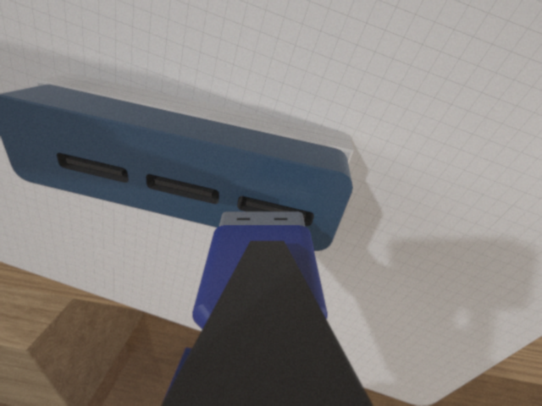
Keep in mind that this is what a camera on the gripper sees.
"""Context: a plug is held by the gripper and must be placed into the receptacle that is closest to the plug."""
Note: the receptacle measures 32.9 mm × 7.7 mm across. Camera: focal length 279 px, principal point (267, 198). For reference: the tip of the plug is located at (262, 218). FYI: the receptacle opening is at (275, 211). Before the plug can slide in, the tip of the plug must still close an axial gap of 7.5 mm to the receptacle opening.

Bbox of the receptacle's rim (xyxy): [237, 196, 313, 225]
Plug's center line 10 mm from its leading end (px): (262, 234)
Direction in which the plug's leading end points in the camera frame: [0.00, -0.51, 0.86]
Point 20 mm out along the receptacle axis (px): (267, 241)
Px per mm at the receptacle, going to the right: 2.4
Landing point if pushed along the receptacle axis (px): (265, 208)
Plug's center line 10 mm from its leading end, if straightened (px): (257, 234)
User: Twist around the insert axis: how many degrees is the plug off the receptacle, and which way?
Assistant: 10°, counterclockwise
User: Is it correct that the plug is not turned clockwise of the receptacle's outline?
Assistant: Yes
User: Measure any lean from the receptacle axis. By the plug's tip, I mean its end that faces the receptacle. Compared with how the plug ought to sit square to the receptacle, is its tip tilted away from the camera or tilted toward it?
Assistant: Away from the camera
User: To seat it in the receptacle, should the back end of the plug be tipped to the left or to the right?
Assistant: left
